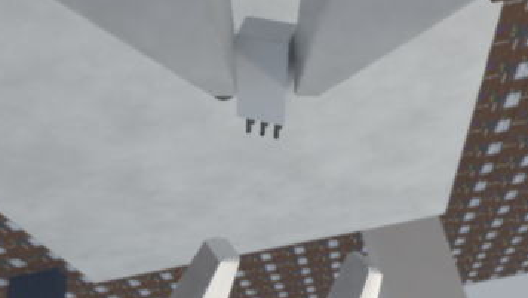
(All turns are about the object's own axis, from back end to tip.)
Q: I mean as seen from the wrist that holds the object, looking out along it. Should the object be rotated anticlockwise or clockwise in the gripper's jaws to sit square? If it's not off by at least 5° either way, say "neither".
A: Anticlockwise

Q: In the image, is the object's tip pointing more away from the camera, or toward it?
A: Away
